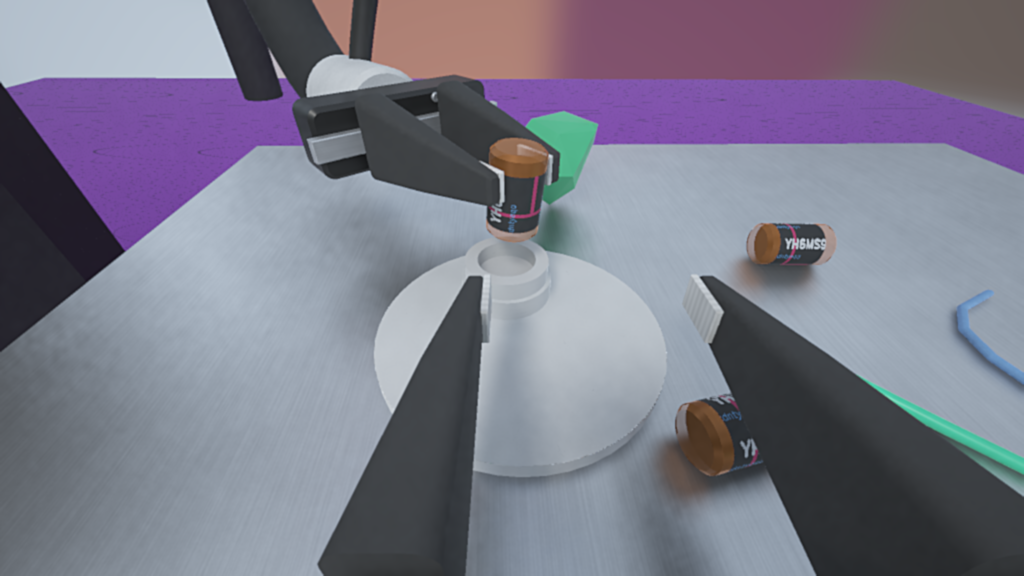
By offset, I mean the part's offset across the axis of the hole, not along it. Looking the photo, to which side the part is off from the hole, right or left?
Right
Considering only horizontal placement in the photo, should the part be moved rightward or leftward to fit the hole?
It should be moved leftward.
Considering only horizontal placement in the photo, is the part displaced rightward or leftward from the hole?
It's displaced rightward.
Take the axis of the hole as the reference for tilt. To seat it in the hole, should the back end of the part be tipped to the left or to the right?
left
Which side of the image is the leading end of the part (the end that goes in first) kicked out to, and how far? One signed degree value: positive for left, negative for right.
4°
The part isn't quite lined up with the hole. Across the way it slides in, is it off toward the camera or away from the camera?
away
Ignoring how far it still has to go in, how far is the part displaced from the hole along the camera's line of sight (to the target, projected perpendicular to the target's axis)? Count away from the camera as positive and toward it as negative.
+2.7 mm
